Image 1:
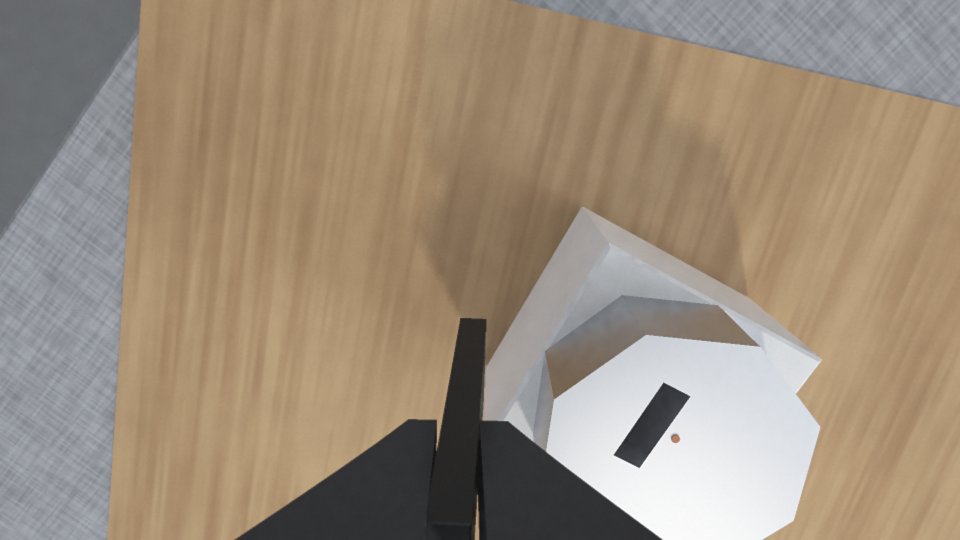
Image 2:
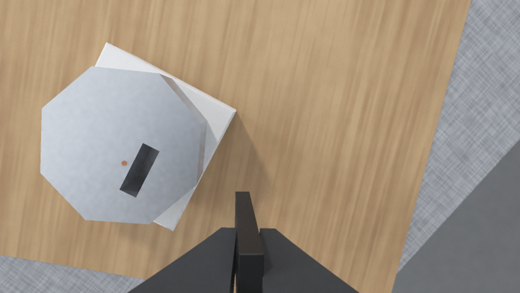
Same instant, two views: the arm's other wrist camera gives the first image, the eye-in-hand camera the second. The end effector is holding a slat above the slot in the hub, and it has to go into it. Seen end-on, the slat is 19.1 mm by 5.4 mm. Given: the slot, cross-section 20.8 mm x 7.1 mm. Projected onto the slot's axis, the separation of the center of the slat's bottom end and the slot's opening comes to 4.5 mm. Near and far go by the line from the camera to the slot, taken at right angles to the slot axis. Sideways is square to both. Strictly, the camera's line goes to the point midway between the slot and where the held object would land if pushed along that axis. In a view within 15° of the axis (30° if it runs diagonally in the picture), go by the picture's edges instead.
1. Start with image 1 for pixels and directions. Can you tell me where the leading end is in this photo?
(472, 360)
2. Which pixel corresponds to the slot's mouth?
(651, 426)
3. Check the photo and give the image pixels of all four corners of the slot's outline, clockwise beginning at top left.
(663, 382), (690, 396), (639, 468), (613, 455)
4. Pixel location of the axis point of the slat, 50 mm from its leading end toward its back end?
(453, 527)
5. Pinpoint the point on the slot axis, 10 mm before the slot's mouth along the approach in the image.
(662, 451)
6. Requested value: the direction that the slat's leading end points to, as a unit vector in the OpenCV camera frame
[0.04, -0.31, 0.95]
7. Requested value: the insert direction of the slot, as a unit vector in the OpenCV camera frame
[0.02, -0.28, 0.96]
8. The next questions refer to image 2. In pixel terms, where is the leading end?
(241, 215)
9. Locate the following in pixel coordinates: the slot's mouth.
(139, 170)
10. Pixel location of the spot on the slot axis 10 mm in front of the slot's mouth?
(131, 175)
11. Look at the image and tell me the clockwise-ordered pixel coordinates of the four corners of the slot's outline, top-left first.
(142, 142), (159, 151), (135, 197), (119, 189)
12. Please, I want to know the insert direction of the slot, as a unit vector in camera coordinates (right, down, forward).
[-0.07, -0.12, 0.99]
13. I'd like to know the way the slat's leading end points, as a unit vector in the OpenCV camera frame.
[-0.08, -0.09, 0.99]
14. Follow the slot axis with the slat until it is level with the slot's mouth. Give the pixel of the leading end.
(241, 212)
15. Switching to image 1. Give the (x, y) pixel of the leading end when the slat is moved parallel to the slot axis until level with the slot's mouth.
(473, 351)
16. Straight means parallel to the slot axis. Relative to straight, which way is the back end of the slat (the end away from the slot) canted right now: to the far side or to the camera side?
Far side
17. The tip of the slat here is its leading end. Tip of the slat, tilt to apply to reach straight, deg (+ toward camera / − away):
-1.6°
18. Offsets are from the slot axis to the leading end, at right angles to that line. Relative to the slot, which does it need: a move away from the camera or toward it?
away
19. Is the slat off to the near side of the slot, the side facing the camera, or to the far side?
near
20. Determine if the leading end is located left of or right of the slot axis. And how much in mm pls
left, 34 mm
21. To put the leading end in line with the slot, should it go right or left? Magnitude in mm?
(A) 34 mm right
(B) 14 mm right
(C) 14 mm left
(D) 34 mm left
A
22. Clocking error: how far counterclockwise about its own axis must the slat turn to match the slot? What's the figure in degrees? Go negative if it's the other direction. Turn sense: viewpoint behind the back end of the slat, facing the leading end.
-26.6
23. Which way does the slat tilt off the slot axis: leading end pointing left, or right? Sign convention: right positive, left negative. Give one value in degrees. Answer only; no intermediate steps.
1.4
